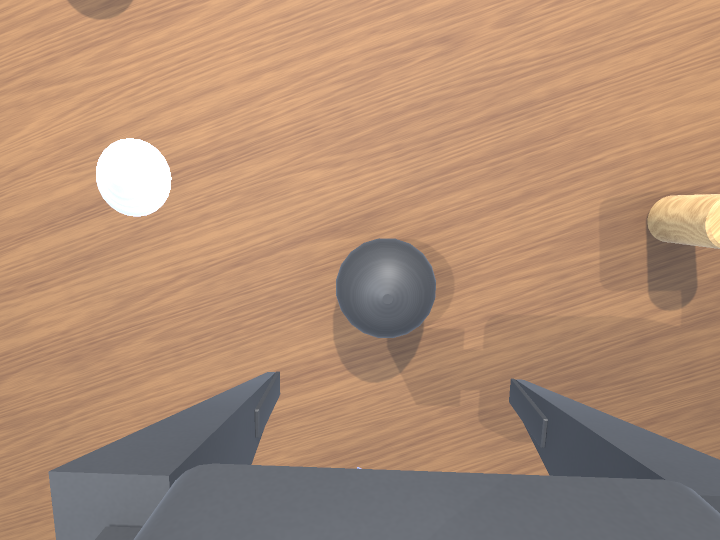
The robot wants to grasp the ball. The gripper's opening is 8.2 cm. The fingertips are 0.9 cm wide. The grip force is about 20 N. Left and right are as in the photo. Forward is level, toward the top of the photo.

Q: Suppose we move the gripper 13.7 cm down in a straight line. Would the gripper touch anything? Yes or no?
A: Yes
